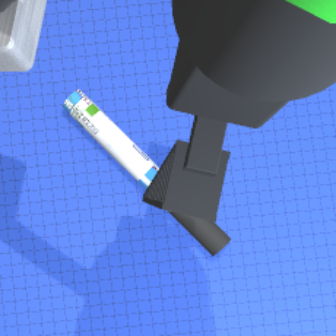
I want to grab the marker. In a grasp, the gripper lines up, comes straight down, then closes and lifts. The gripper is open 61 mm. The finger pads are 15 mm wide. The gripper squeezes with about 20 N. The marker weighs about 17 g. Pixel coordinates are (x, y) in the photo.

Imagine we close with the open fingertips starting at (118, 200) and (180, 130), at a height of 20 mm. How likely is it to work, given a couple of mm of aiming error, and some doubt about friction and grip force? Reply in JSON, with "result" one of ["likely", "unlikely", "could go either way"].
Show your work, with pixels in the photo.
Way in: clear.
Between the pads: nothing. They close 4 mm short of it.
Answer: {"result": "unlikely"}
